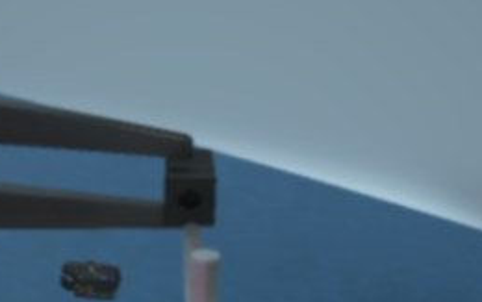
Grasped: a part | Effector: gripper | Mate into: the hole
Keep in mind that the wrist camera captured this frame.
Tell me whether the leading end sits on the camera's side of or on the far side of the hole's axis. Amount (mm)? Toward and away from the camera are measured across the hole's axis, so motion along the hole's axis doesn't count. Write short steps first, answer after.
Leading end at [191, 231], hole at [190, 201]
Gap along the axis ≈ 5.5 mm
Pushed straight in, it lands at [191, 222]
Its miss has a component of 20.7 px away from the camera
Scale that way ≈ 3.95 px/mm
Offset = 20.7 / 3.95 = 5.2 mm
Answer: Far side, 5.2 mm
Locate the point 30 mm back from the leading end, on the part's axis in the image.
[194, 286]
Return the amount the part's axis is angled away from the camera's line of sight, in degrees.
22 degrees
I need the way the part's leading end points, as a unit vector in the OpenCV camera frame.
[-0.01, -0.41, 0.91]
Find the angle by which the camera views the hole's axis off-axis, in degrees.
20 degrees
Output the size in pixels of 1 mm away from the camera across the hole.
4.0
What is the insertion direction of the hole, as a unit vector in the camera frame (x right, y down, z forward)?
[-0.01, -0.41, 0.91]
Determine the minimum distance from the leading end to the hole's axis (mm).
5.2 mm
